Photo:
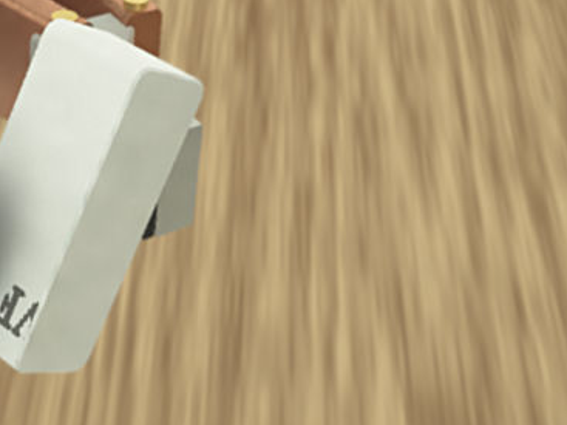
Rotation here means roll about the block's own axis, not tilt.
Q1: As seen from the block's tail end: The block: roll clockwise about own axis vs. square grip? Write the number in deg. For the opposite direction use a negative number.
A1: -28
